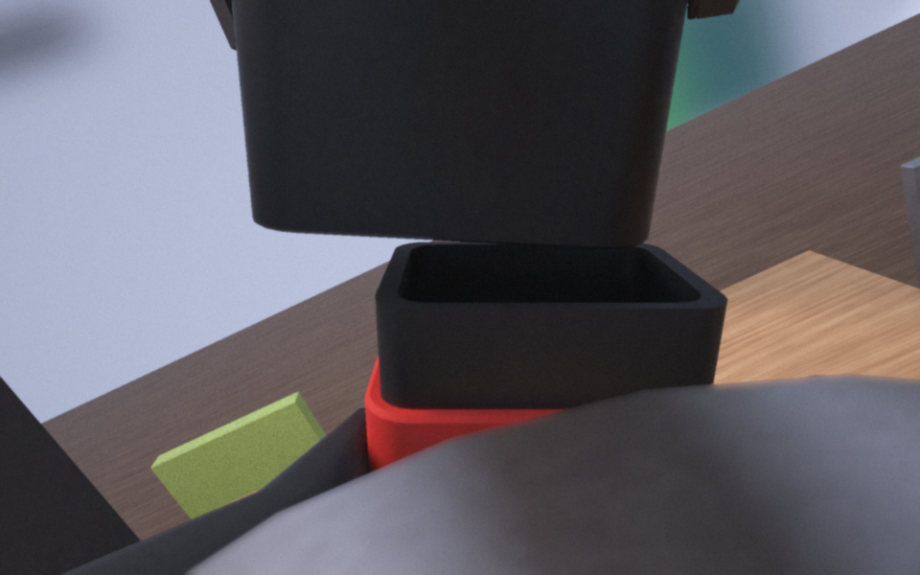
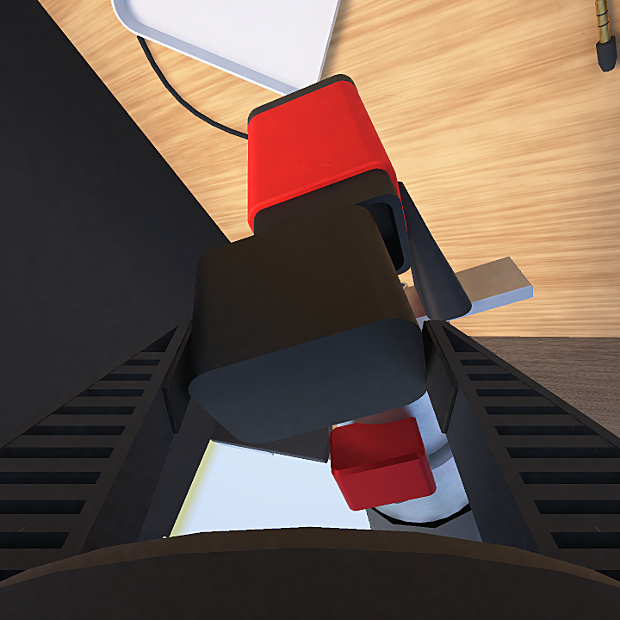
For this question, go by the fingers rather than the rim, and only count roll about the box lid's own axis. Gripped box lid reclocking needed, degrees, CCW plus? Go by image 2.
-16°
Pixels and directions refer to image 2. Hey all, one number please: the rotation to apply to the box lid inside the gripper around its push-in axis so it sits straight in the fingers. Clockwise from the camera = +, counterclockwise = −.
16°
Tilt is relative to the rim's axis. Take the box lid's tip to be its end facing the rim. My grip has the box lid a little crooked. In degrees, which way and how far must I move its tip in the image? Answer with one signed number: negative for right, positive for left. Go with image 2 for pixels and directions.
-3°
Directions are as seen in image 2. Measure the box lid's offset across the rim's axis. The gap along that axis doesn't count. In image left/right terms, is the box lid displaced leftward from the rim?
Yes
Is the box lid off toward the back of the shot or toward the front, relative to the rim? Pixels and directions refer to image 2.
Toward the front
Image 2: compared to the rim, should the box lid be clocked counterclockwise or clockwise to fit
counterclockwise
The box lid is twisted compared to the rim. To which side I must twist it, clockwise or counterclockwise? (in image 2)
Counterclockwise
